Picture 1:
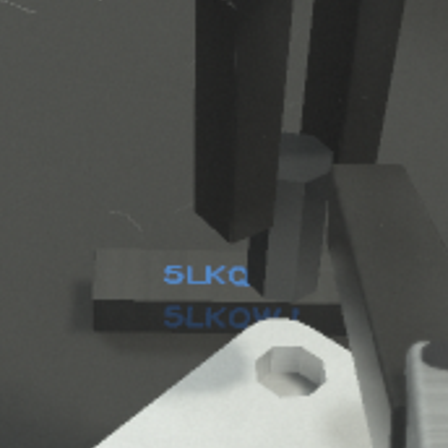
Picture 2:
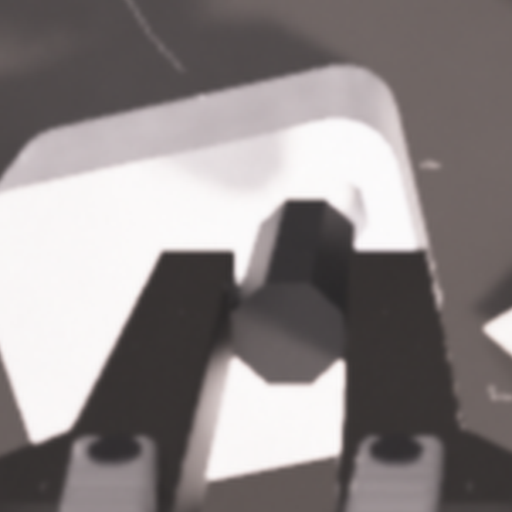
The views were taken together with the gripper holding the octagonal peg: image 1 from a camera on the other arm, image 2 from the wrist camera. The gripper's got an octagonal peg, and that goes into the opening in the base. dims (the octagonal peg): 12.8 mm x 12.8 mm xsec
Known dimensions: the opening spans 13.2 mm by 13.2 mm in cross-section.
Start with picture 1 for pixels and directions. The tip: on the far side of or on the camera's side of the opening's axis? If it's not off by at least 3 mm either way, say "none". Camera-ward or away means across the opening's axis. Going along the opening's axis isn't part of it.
none
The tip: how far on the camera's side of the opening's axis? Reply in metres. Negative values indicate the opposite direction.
-0.0022
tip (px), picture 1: [282, 276]
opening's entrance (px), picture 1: [290, 371]
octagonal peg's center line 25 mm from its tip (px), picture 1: [292, 170]
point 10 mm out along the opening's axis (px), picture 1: [294, 332]
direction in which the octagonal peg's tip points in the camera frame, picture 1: [-0.03, 0.77, 0.64]
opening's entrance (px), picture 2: [322, 215]
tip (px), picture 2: [307, 243]
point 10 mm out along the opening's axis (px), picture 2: [319, 239]
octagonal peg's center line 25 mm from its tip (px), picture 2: [290, 324]
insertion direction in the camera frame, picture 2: [0.01, -0.35, 0.94]
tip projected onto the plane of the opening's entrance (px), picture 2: [315, 190]
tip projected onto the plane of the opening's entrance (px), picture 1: [274, 361]
